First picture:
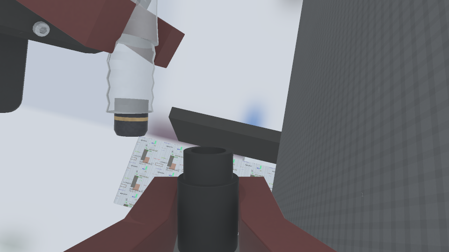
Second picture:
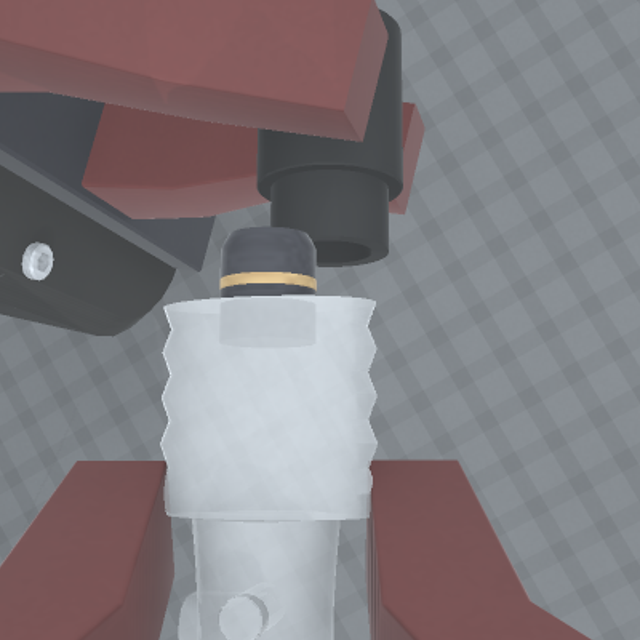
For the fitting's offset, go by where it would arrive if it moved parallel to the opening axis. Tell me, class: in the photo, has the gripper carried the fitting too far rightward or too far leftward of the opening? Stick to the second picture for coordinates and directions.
It has carried it too far leftward.

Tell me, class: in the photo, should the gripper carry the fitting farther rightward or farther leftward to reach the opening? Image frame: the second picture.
It should carry it farther rightward.

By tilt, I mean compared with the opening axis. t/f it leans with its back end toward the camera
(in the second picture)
false

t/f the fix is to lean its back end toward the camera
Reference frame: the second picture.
true

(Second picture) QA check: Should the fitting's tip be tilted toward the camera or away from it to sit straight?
The tip should be tilted 3° away from the camera.

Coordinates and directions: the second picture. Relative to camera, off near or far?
Near
